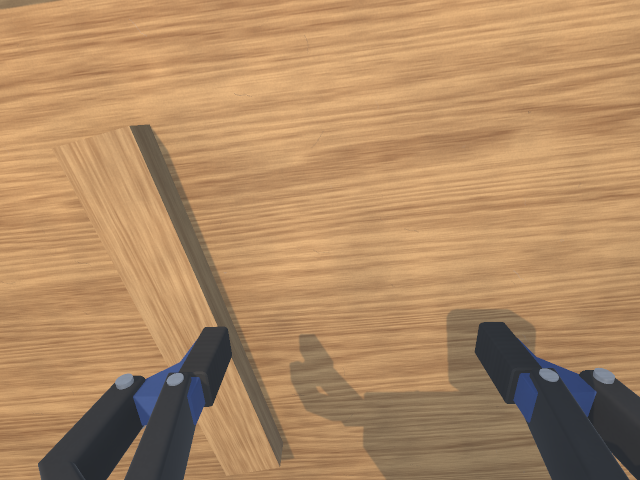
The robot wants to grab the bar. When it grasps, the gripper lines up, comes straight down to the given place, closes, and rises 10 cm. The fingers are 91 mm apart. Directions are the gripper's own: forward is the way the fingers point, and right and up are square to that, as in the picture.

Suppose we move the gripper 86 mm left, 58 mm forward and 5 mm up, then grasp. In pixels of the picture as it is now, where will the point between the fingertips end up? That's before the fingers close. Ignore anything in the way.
[184, 265]

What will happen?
It's held firmly, and lifts cleanly.
